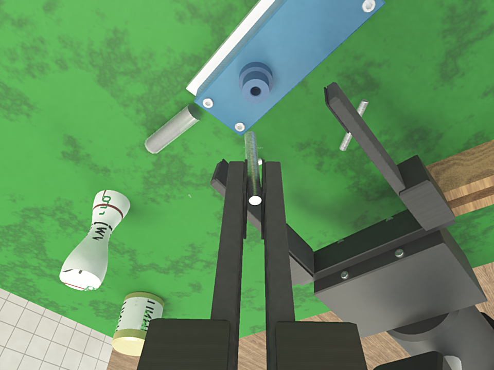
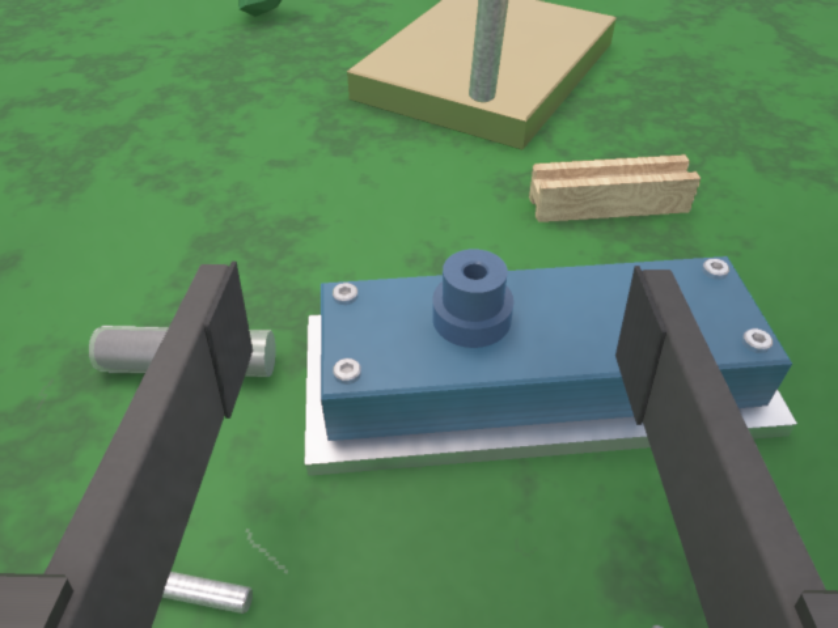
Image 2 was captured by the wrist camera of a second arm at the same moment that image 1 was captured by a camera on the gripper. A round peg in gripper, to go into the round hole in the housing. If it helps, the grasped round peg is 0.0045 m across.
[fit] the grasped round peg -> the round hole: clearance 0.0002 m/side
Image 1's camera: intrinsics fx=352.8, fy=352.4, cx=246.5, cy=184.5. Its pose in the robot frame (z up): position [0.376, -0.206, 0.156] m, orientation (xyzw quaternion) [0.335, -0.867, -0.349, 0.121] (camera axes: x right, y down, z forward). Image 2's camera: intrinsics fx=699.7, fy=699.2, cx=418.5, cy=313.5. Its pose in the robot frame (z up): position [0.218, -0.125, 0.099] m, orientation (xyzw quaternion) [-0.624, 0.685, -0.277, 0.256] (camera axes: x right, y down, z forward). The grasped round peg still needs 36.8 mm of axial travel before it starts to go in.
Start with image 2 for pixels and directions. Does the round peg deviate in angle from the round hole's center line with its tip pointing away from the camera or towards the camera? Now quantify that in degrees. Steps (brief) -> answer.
Tip at x=481, y=96
10 mm back along its center line: x=488, y=38
If it were straight, that would be at x=485, y=36
The difference has a component of 1.1 px towards the camera
At about 2.84 px/mm, that's 1.1 / 2.84 = 0.4 mm
Its rear end leans asin(0.4 / 10) = 2° that way, so its tip points away from the camera
Final answer: Away, 2°

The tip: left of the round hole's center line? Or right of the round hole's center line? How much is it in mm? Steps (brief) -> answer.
Tip at x=481, y=96, round hole at x=475, y=270
Gap along the axis ≈ 36.8 mm
Pushed straight in, it lands at x=471, y=263
Its miss has a component of 4.6 px left
Scale that way ≈ 4.97 px/mm
Offset = 4.6 / 4.97 = 0.9 mm
Final answer: Left, 0.9 mm

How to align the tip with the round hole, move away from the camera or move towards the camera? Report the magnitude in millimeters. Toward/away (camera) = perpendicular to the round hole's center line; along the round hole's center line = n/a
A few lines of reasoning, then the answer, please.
Image 2: tip at x=481, y=96, round hole at x=475, y=270
Image 1: tip at x=250, y=135, round hole at x=255, y=91
Let g be the gap along the axis, d the offset away from image 2's camera, and s the offset to the right in image 2
s ≈ -0.9 mm
In image 2 it looks 28.7 mm out along the axis: 0.74 g + 0.67 d = 28.7
In image 1 it looks 16.7 mm out along the axis: 0.48 g - 0.7 d - 0.53 s = 16.7
Solving: g = 36.9 mm, d = 2.1 mm
Final answer: Towards, 2.1 mm

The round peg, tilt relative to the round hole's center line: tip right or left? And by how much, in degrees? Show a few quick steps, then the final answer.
Tip at x=481, y=96
10 mm back along its center line: x=488, y=38
If it were straight, that would be at x=485, y=36
The difference has a component of 3.3 px right
At about 6.48 px/mm, that's 3.3 / 6.48 = 0.5 mm
Its rear end leans asin(0.5 / 10) = 3° that way, so its tip points left
Final answer: Left, 3°

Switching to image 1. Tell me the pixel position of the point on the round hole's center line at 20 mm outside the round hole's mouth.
x=255, y=114

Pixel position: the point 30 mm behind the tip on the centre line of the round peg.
x=254, y=187

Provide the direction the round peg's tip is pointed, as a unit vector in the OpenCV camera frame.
[-0.04, -0.68, 0.73]

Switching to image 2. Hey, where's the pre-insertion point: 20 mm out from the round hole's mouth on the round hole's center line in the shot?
x=481, y=187

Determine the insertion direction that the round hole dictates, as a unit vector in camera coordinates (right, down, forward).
[0.01, 0.70, 0.72]

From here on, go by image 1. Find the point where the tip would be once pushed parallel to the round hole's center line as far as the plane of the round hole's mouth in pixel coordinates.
x=251, y=89
